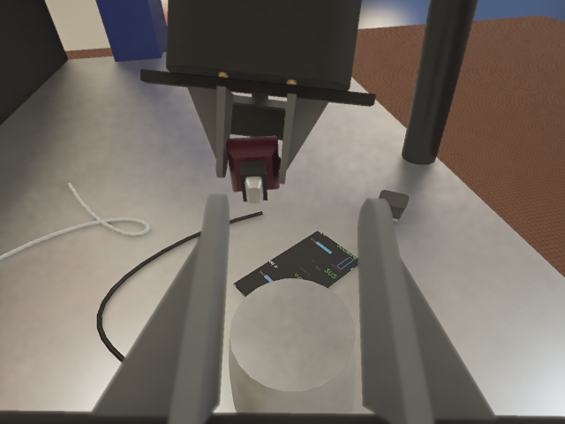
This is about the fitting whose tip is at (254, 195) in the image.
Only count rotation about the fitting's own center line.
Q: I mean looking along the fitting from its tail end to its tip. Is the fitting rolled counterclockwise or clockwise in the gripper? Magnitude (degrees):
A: clockwise, 7°

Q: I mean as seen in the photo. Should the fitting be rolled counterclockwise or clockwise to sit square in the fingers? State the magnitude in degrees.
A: clockwise, 7°
